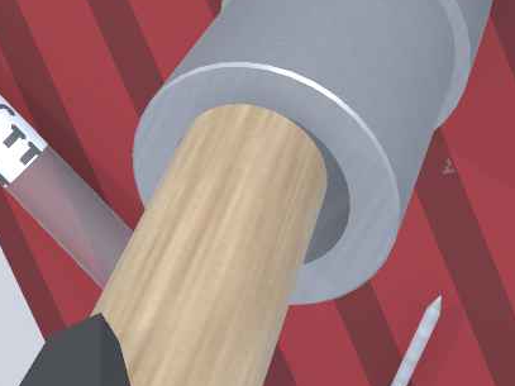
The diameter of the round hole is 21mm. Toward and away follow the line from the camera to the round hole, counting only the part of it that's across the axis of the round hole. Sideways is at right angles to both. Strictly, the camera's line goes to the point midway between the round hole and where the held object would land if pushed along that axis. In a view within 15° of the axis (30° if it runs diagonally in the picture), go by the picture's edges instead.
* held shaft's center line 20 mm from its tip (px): (207, 273)
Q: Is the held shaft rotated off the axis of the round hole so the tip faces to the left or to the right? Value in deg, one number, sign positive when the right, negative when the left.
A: -4
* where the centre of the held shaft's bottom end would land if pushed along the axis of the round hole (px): (258, 153)
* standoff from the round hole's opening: 0.8 mm
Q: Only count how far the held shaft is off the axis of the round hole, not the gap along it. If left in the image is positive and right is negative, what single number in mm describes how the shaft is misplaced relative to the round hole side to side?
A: +1.9 mm
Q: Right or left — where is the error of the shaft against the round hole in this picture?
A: Left
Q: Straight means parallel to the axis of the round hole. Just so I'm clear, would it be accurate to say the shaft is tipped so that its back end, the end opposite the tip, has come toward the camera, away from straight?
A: No
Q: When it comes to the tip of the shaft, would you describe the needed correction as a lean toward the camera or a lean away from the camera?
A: Away
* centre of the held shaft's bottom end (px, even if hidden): (256, 157)
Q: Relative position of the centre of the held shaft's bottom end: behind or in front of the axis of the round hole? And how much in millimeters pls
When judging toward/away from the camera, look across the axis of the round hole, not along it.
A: in front, 4.2 mm
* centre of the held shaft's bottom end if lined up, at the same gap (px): (256, 192)
